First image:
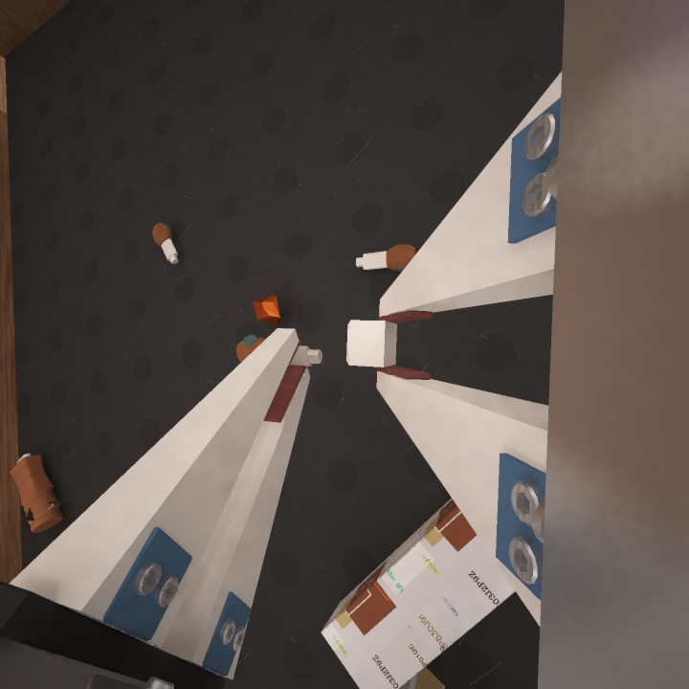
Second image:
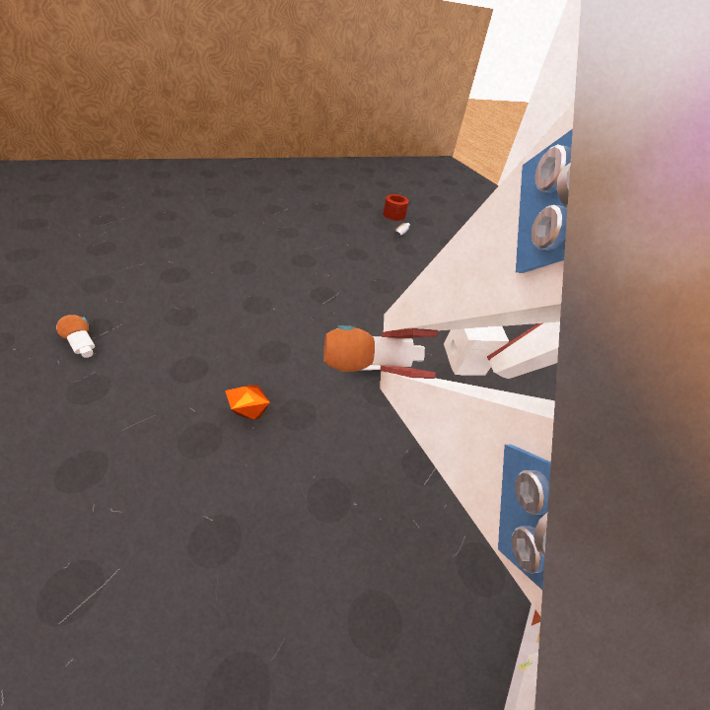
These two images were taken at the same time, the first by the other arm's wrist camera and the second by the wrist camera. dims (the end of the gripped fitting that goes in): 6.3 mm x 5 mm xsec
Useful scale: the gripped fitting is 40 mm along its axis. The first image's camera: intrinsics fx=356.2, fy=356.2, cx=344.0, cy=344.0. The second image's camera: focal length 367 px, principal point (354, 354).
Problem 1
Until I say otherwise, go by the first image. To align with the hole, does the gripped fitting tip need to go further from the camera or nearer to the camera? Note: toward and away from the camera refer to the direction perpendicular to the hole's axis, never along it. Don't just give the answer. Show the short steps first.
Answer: The first image: tip at (319, 356), hole at (356, 344)
The second image: tip at (422, 353), hole at (453, 347)
Let g be the gap along the axis, d the offset away from the first image's camera, and s the offset downward in the first image
s ≈ 6.3 mm
In the first image it looks 16.1 mm out along the axis: 0.95 g - 0.31 d + 0.01 s = 16.1
In the second image it looks 3.1 mm across the axis (down is positive): 0.68 d + 0.73 s = 3.1
Solving: g = 16.2 mm, d = -2.2 mm
So: Further
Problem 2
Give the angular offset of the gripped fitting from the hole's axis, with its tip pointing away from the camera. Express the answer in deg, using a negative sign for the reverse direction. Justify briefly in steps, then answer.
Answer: Tip at (319, 356)
30 mm back along its center line: (260, 353)
If it were straight, that would be at (262, 353)
The difference has a component of 1.9 px nearer to the camera
At about 1.17 px/mm, that's 1.9 / 1.17 = 1.6 mm
Its back end leans asin(1.6 / 30) = 3° that way, so its tip points further from the camera
So: 3
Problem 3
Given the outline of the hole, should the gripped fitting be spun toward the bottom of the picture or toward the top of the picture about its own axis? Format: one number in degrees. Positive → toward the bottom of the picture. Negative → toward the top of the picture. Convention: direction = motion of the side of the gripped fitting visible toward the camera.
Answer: -41
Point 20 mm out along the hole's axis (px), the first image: (314, 342)
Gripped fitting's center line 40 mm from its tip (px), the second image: (326, 348)
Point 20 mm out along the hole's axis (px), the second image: (409, 345)
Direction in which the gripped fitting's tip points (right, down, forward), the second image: [0.97, 0.05, 0.22]
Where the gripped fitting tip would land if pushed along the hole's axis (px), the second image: (459, 354)
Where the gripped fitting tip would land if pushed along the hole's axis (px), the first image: (354, 358)
